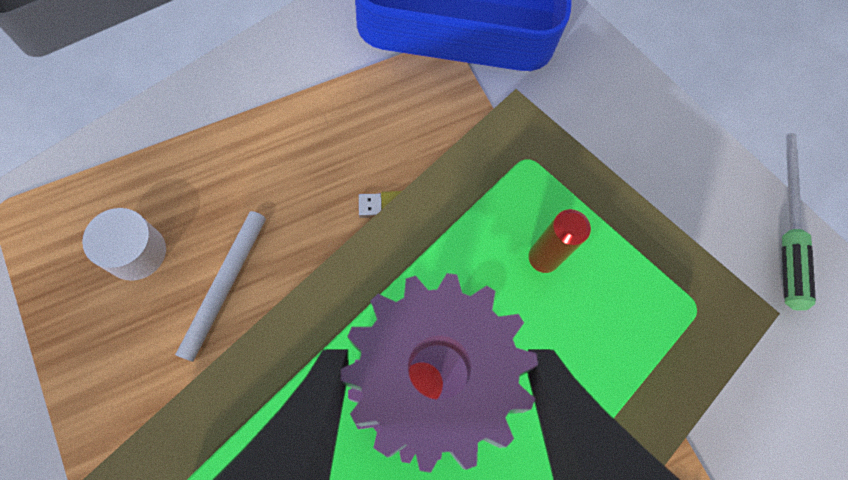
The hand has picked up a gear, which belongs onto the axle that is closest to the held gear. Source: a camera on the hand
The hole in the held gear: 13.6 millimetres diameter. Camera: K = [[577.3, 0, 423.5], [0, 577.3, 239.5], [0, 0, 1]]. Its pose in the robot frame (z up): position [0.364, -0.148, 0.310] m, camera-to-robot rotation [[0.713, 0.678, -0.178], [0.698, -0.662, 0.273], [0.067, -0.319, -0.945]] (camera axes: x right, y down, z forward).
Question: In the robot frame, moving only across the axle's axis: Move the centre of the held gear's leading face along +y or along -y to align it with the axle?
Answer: -y
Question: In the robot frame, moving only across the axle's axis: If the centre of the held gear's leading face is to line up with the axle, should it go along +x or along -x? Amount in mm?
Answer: -x, 1.4 mm
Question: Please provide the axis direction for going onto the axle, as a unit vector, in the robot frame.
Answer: [0.00, 0.00, -1.00]
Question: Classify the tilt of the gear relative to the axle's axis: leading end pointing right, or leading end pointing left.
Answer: right
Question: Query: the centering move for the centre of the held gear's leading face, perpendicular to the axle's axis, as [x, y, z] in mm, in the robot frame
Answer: [-1.4, -2.0, 0.0]
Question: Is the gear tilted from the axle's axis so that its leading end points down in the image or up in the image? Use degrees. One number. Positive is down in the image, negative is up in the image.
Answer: 2
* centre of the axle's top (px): x=422, y=383
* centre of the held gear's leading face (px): x=438, y=374
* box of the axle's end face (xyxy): [408, 369, 436, 397]
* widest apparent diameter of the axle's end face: 29 px
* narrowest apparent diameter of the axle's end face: 28 px
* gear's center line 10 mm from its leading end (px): x=439, y=368
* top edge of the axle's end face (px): x=422, y=369
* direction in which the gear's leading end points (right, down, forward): [0.00, 0.35, 0.94]
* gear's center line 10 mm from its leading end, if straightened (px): x=442, y=369
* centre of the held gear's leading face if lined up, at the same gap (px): x=428, y=376
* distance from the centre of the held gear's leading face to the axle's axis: 2.4 mm
